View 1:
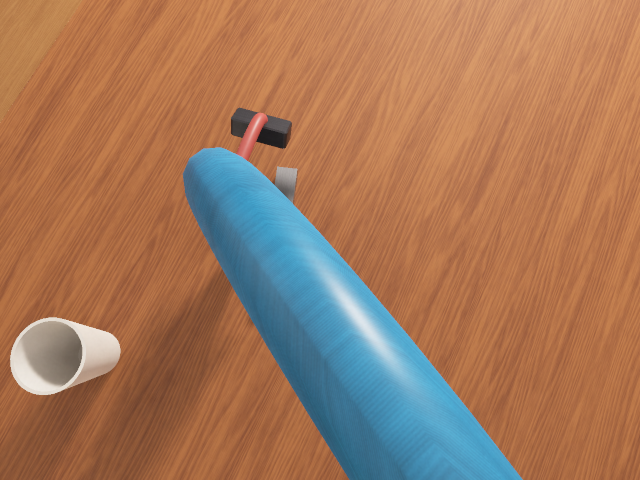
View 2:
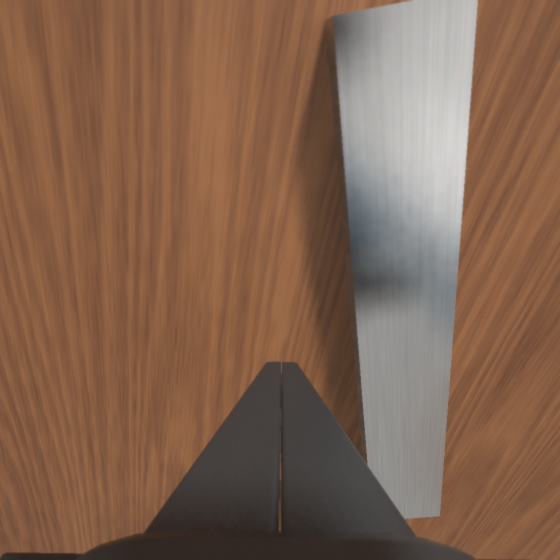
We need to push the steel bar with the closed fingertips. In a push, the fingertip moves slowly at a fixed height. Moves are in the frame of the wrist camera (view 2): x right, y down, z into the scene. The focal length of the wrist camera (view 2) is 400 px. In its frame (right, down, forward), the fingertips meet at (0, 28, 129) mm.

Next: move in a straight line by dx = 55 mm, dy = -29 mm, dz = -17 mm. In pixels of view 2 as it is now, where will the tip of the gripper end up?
(479, 276)

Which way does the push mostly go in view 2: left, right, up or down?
right

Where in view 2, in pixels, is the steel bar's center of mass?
(398, 336)

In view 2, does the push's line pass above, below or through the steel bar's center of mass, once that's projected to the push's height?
Above it

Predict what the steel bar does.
It slides, and turns clockwise by about 20° (seen from above).

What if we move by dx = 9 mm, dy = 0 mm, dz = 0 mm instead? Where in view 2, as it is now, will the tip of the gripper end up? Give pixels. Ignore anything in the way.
(310, 366)
